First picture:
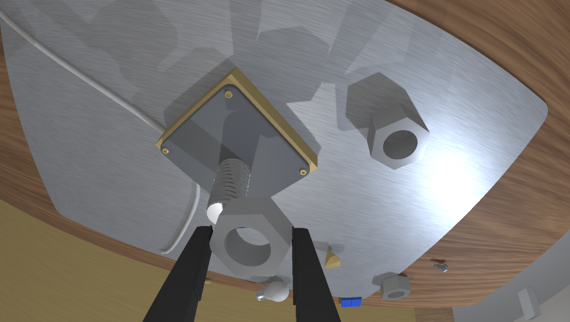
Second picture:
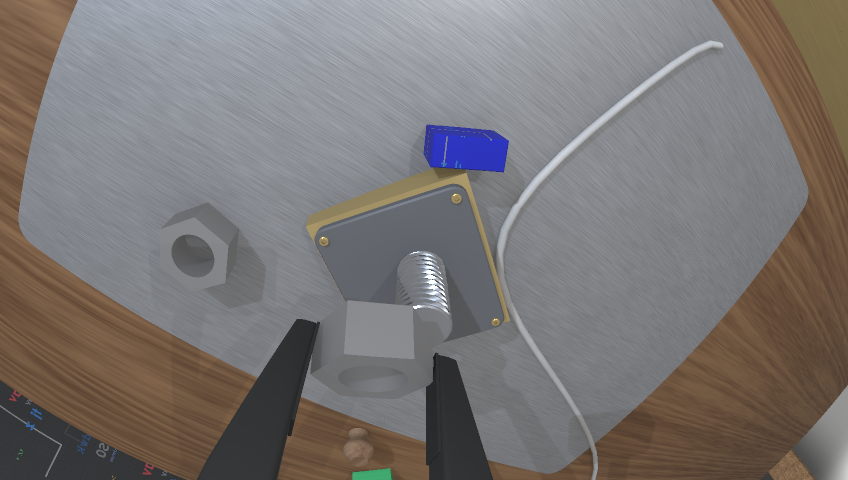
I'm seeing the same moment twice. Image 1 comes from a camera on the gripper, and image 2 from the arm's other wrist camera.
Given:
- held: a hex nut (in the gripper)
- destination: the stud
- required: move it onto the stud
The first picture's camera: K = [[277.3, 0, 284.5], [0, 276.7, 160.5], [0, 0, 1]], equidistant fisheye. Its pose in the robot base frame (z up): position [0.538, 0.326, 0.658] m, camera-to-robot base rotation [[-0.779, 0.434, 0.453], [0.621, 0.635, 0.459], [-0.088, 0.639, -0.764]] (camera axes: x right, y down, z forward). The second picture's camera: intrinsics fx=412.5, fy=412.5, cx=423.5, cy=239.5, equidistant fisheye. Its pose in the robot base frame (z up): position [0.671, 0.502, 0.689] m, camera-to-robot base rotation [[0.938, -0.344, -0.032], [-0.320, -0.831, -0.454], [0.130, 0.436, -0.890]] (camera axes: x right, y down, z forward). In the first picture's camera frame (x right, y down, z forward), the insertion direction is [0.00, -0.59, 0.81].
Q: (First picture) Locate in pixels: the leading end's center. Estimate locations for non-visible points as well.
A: x=256, y=227

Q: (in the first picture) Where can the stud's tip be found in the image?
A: x=224, y=215

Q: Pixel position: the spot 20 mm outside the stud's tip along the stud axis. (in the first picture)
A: x=218, y=241

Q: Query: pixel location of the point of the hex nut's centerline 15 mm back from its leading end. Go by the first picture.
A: x=249, y=241

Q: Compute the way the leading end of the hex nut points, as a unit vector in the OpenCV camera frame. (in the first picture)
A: [0.13, -0.29, 0.95]

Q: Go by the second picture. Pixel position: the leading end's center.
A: x=374, y=329

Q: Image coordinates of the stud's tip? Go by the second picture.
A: x=423, y=328

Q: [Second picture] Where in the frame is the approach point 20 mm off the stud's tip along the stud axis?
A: x=424, y=363

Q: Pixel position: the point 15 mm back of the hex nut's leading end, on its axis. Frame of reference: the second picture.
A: x=373, y=365

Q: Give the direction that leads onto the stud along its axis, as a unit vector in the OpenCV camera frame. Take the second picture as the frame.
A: [-0.02, -0.47, 0.88]

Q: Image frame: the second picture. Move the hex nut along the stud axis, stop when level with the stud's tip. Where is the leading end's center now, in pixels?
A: x=375, y=315

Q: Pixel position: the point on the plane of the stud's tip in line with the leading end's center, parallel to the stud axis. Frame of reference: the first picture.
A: x=257, y=216

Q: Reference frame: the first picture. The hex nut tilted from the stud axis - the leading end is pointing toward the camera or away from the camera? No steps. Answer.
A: Away

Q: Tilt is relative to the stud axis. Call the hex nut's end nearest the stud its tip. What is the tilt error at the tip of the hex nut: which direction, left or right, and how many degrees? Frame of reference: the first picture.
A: Right, 11°

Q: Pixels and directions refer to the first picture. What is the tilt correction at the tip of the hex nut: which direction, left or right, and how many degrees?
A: Left, 11°

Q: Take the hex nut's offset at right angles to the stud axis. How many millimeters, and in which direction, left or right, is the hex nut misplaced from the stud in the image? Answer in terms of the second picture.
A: 19 mm, left

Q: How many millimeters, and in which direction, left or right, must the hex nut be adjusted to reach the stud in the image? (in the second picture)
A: 19 mm, right
